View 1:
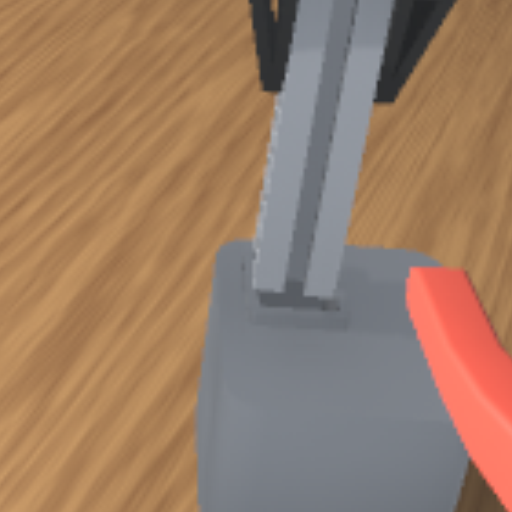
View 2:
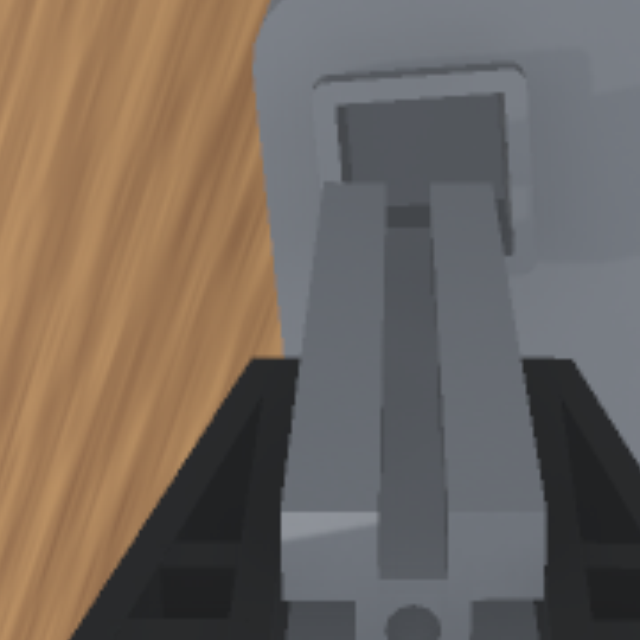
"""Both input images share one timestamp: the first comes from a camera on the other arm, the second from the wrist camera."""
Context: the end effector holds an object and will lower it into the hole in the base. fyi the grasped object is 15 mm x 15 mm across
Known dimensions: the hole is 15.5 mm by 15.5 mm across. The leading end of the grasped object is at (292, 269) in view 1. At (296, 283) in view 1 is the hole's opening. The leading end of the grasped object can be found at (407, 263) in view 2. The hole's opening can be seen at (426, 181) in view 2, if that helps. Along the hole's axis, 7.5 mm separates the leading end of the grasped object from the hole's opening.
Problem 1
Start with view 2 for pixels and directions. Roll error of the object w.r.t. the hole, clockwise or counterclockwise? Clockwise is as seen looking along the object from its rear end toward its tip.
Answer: Clockwise
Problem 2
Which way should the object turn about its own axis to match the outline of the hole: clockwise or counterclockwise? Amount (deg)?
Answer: Counterclockwise, 5 degrees
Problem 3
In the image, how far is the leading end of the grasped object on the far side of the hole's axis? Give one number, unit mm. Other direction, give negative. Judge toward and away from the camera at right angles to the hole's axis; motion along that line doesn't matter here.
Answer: 6
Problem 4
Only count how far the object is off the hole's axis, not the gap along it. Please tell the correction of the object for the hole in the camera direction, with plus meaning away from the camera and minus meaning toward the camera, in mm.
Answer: -6 mm
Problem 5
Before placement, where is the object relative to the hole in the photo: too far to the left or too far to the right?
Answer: It's too far to the left.
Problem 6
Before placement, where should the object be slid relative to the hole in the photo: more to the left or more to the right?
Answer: It should be slid more to the right.
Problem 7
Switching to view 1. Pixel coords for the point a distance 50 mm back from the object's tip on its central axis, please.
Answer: (334, 36)
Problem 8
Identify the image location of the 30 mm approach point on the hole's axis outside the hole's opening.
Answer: (318, 155)
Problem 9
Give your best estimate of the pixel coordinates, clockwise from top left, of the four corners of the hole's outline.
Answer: (254, 257), (330, 262), (340, 311), (259, 305)
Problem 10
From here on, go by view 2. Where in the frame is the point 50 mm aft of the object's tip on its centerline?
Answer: (411, 487)
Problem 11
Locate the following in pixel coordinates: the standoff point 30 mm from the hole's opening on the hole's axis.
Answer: (429, 279)
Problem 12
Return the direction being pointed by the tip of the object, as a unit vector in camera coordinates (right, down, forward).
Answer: [-0.03, -0.38, 0.93]
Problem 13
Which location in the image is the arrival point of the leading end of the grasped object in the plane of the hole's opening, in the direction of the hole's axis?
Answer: (407, 239)
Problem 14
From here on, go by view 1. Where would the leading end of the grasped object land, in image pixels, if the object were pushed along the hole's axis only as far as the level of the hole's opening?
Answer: (287, 300)
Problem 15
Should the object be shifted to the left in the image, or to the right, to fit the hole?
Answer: It should be shifted to the right.
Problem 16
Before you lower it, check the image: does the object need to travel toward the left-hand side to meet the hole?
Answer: No
